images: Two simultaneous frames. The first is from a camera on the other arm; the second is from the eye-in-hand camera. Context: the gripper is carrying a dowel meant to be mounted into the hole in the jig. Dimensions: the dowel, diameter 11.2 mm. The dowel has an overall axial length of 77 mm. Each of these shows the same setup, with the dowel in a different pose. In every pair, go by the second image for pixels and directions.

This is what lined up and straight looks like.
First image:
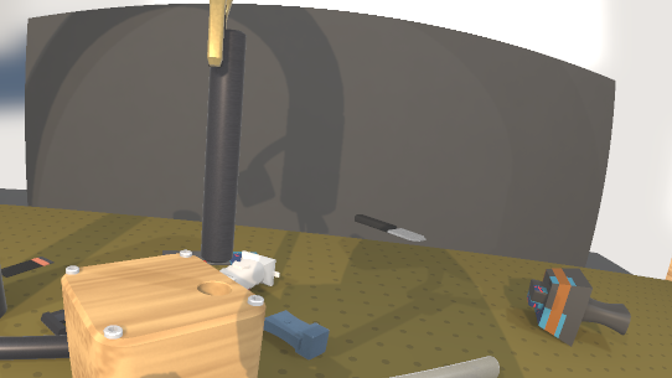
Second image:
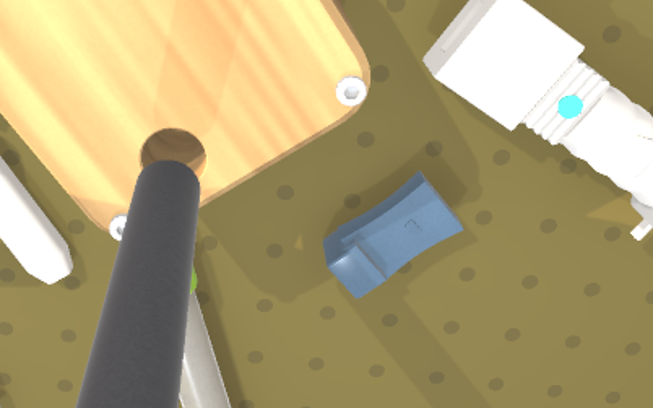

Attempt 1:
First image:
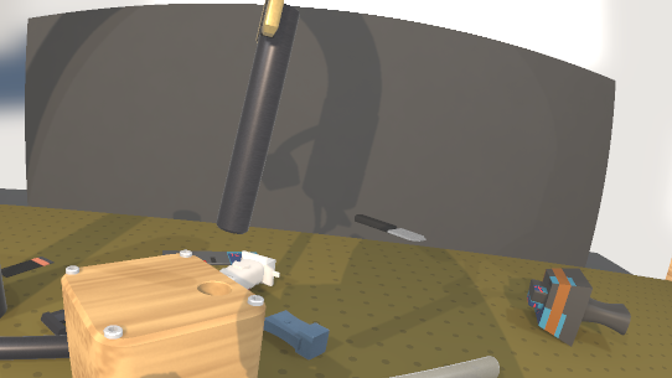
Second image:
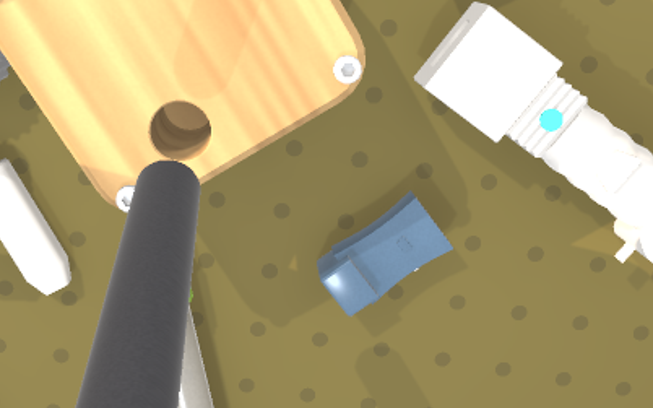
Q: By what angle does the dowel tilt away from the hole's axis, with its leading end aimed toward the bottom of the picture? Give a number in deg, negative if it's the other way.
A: -9.5

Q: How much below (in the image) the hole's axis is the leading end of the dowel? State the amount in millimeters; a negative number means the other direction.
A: +4.5

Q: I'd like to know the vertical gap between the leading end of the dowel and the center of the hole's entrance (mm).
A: 22.3 mm

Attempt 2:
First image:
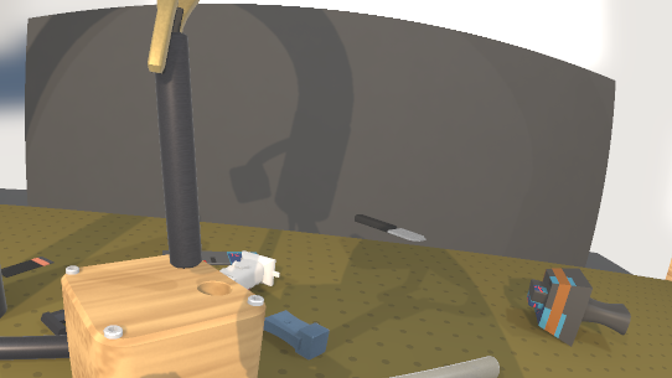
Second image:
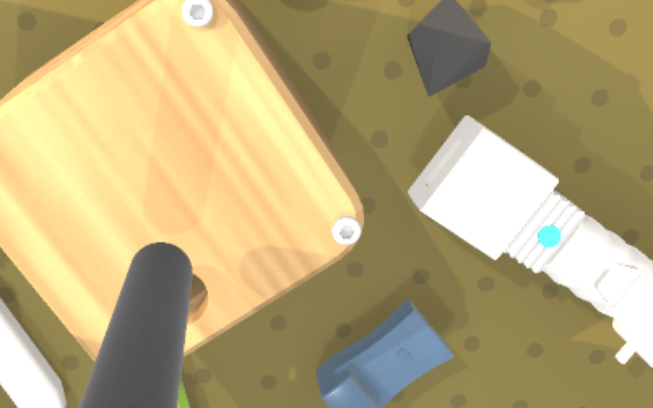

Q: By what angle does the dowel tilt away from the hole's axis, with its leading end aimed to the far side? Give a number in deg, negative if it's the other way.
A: +5.8

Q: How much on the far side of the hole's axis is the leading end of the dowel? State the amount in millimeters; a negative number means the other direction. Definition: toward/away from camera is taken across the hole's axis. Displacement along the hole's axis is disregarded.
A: -10.0

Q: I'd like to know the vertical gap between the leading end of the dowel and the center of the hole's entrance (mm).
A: 9.5 mm

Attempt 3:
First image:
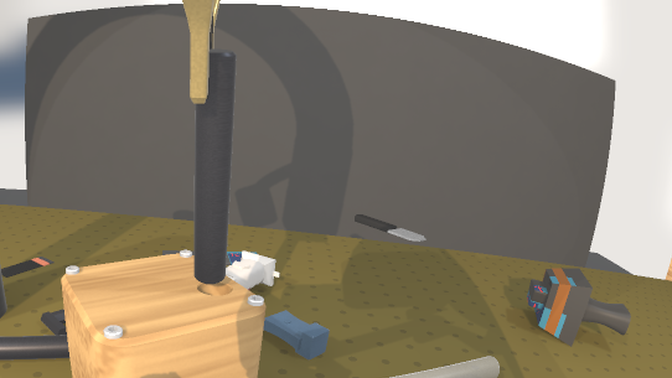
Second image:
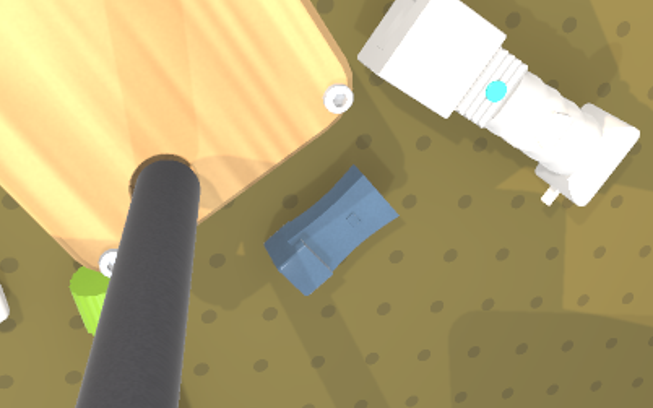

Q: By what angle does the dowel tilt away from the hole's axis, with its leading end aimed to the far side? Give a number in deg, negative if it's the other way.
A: +5.2

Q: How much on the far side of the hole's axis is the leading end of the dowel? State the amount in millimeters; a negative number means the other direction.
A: -2.0

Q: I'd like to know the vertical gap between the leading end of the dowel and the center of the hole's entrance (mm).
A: 4.4 mm

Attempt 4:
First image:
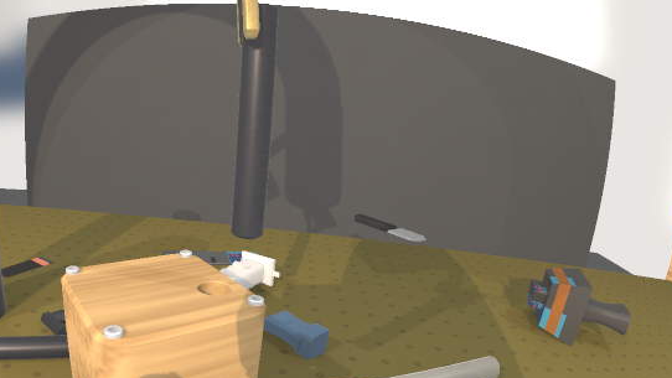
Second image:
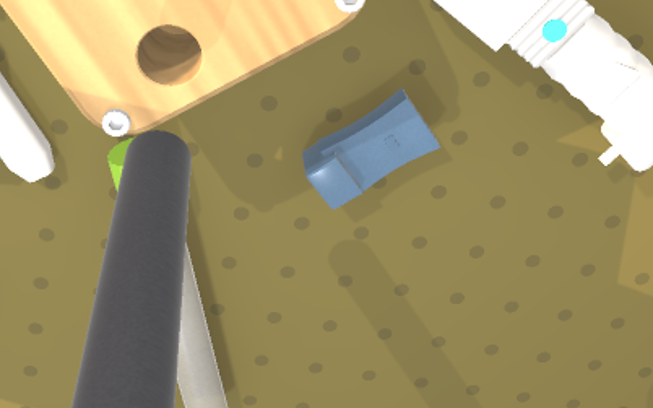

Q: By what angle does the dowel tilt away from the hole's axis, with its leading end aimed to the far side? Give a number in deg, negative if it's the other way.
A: 0.0

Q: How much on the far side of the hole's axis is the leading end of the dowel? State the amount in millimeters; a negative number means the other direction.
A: +9.8

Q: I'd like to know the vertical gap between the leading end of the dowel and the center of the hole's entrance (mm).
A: 20.7 mm
